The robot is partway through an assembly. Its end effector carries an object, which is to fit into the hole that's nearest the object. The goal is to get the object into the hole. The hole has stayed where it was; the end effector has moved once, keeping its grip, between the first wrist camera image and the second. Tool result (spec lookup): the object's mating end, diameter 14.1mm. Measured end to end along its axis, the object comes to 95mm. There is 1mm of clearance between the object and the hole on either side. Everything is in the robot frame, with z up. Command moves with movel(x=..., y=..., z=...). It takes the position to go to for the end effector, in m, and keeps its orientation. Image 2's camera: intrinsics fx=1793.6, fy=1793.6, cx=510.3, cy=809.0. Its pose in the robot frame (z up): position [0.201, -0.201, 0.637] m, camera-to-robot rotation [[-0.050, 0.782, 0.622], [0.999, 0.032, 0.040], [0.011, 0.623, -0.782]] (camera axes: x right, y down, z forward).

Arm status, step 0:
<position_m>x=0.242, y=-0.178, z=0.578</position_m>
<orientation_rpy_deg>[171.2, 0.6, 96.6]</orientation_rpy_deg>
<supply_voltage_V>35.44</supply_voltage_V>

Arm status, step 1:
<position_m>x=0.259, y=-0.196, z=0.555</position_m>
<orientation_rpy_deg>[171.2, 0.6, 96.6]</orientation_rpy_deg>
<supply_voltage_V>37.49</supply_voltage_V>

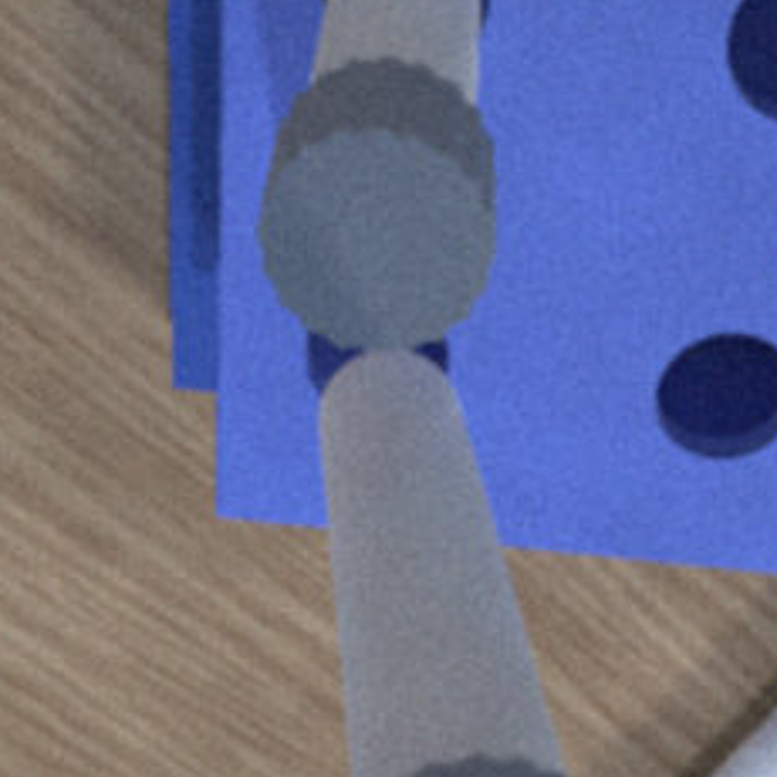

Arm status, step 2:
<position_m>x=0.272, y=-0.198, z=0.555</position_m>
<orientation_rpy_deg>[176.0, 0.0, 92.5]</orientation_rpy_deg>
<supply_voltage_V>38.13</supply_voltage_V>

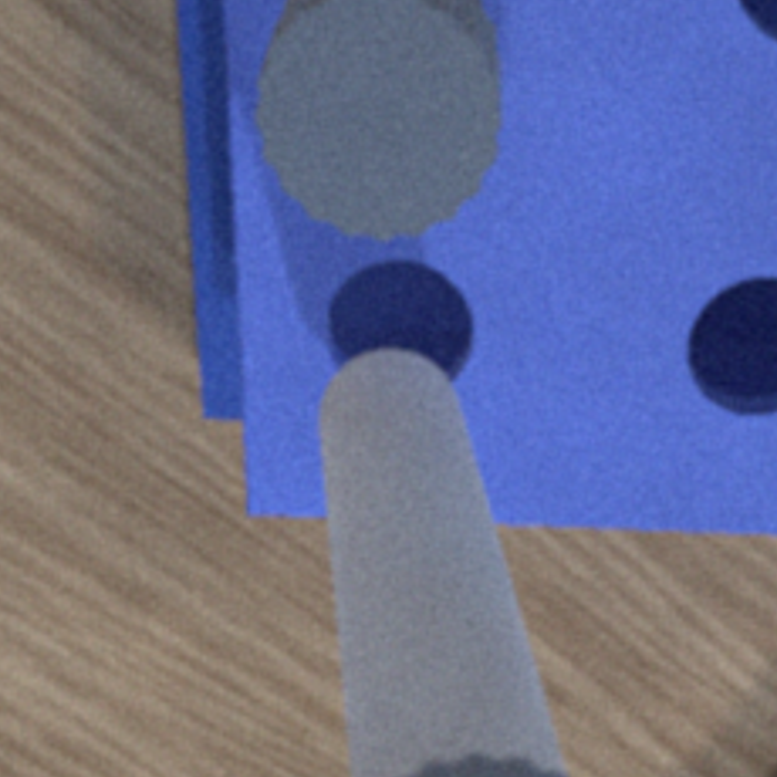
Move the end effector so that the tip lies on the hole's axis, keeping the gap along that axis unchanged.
movel(x=0.272, y=-0.198, z=0.555)

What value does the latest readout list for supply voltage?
38.13 V

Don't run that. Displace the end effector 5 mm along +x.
movel(x=0.277, y=-0.198, z=0.555)

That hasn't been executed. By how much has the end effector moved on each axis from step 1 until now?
x=0.013, y=-0.002, z=0.000
